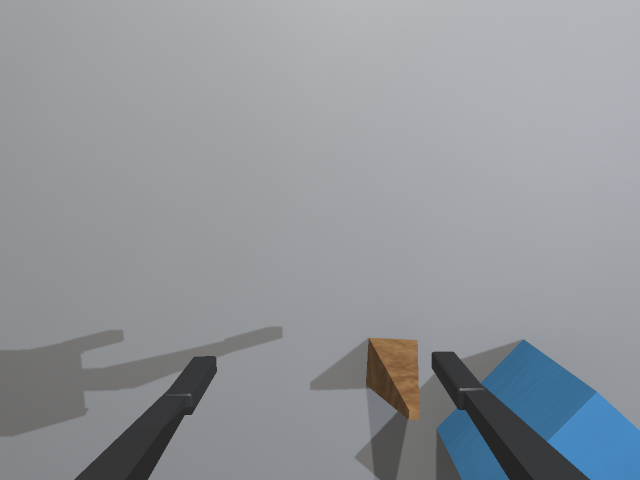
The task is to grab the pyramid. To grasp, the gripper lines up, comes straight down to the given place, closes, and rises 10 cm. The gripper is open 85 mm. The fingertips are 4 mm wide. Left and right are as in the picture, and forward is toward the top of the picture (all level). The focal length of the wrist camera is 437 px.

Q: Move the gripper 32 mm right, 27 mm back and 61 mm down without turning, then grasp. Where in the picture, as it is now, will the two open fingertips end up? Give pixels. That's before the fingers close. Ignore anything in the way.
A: (304, 368) and (461, 365)

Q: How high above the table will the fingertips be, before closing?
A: 42 mm

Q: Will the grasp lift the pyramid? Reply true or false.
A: false
